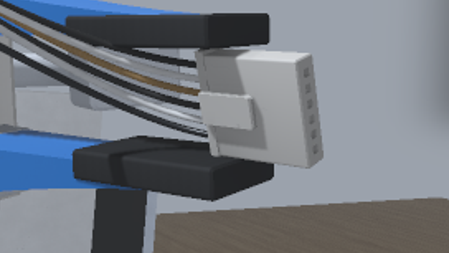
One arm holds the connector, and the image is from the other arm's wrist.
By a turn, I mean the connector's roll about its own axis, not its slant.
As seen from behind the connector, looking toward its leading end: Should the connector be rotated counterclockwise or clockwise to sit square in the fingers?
Counterclockwise
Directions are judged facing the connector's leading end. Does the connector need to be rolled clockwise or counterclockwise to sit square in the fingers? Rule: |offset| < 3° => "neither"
Clockwise
